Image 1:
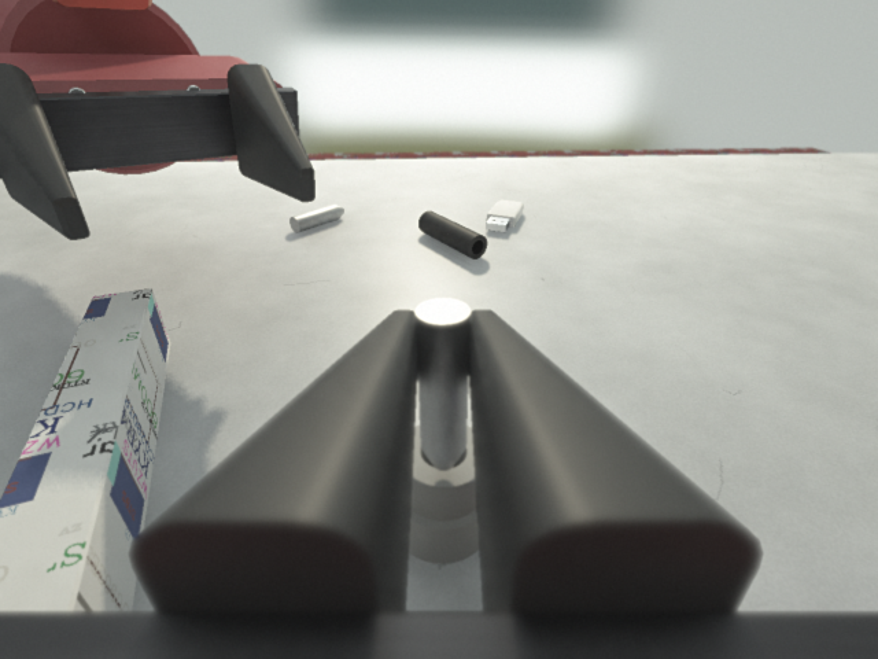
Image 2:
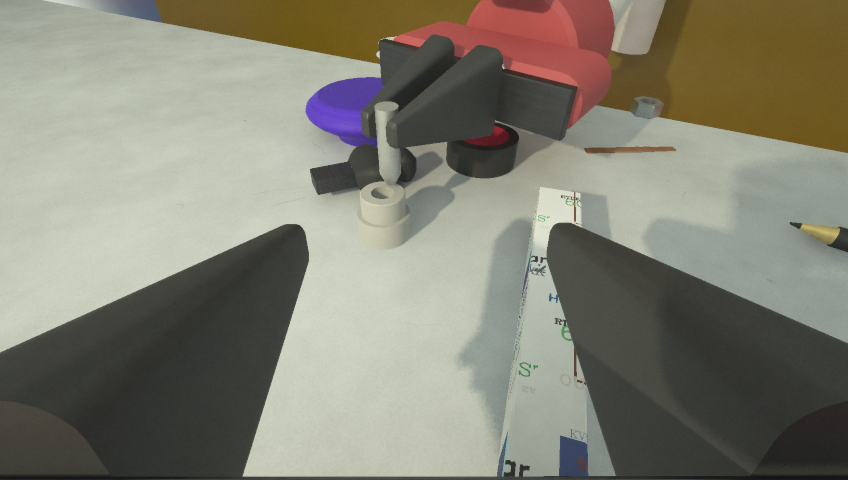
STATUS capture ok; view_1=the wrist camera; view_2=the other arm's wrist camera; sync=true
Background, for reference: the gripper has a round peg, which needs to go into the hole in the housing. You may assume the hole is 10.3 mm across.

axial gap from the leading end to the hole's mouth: 2 mm
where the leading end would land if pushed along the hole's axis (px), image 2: (391, 187)
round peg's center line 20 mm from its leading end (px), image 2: (388, 142)
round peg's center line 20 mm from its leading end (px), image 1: (443, 384)
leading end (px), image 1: (443, 463)
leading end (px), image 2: (391, 182)
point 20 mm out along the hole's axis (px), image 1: (445, 378)
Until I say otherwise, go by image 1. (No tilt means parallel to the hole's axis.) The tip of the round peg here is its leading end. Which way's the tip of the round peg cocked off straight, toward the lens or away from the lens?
Toward
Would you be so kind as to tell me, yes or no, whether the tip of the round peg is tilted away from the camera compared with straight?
No
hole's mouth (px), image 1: (443, 450)
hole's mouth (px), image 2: (382, 192)
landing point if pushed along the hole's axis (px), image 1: (443, 471)
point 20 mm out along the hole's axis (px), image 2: (380, 151)
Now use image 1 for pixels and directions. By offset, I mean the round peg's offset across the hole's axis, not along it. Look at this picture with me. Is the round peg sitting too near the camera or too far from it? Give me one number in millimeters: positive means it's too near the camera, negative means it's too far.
+6 mm
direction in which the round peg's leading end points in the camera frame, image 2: [0.00, 0.74, 0.67]
